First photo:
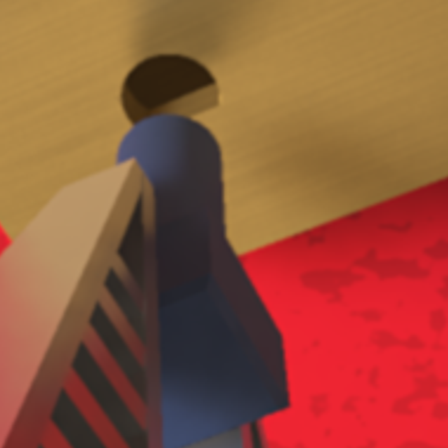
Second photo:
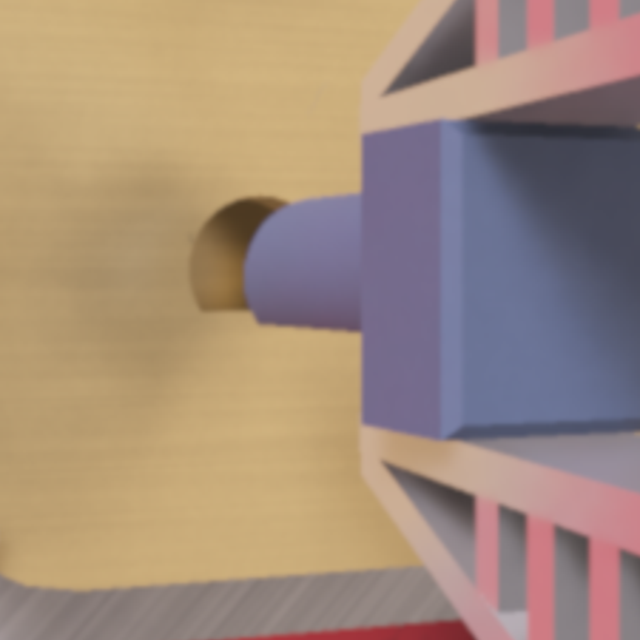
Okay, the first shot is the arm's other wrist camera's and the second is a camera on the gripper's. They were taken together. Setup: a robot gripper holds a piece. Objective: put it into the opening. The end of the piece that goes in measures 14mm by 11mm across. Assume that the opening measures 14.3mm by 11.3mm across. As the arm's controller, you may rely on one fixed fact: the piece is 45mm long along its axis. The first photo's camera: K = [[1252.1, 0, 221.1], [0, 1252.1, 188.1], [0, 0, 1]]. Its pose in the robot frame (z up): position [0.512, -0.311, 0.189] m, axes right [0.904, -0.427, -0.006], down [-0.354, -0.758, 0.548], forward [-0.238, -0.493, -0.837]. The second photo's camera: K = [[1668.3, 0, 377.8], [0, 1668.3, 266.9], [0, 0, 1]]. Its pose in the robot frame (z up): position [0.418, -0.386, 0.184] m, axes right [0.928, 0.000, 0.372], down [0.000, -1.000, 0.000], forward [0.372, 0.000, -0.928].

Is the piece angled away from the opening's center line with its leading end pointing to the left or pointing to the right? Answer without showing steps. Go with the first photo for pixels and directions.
left
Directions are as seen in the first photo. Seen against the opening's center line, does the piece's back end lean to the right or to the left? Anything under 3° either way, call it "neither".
neither
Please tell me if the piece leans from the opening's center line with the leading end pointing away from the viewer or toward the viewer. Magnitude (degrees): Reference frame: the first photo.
away, 1°
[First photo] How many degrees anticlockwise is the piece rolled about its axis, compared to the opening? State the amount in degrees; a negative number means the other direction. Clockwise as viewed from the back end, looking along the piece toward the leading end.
0
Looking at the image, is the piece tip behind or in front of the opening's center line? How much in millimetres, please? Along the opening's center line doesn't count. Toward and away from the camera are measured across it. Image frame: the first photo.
0 mm
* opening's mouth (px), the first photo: (170, 98)
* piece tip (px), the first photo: (169, 160)
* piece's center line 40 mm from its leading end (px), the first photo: (166, 353)
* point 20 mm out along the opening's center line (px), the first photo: (164, 172)
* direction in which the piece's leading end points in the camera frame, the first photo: [-0.03, -0.53, 0.85]
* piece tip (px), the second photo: (320, 278)
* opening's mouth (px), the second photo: (260, 269)
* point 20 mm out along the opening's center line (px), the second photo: (333, 270)
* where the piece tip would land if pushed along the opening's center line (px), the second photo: (263, 277)
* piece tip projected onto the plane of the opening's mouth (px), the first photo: (174, 101)
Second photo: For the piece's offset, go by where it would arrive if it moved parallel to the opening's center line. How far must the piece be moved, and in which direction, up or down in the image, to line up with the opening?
1 mm up
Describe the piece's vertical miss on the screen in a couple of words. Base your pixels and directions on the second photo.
Too far down
